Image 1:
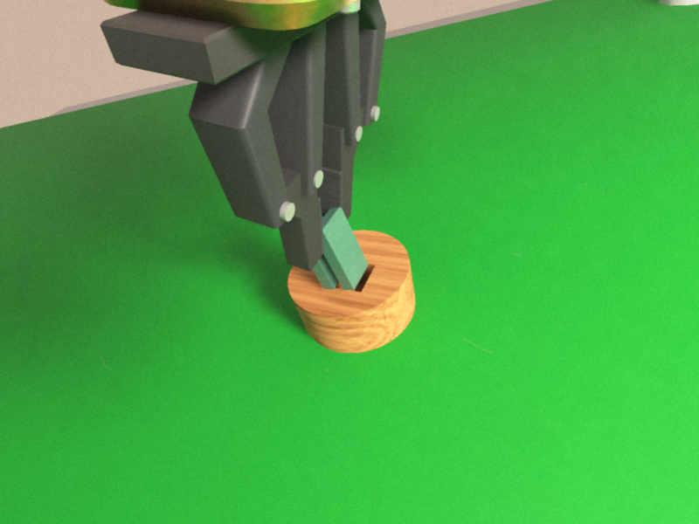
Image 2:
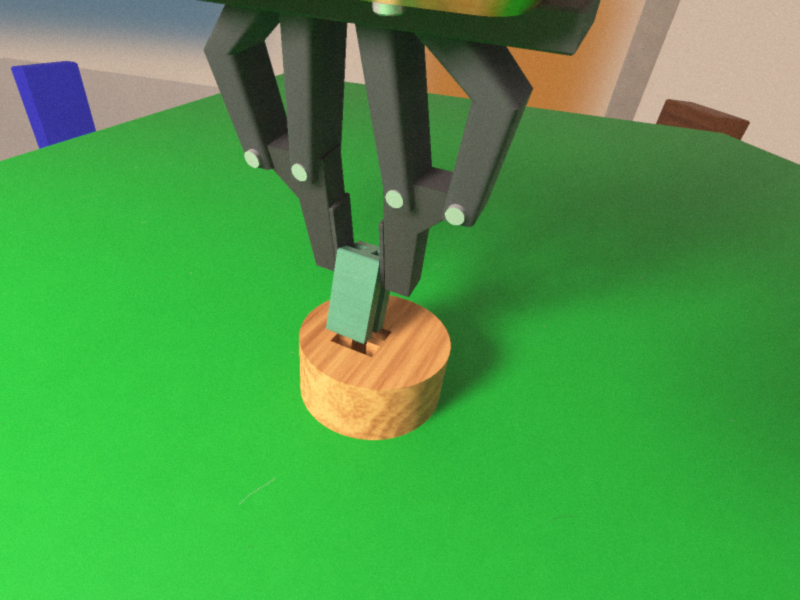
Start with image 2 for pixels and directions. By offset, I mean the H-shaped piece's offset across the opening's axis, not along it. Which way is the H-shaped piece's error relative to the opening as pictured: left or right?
Left
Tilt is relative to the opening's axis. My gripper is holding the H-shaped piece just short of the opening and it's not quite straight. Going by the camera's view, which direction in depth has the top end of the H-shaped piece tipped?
Away from the camera
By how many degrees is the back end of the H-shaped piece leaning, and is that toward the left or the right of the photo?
5°, toward the right.
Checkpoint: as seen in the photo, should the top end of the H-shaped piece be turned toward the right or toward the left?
left
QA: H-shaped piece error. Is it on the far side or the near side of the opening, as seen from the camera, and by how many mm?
Far side, 1 mm
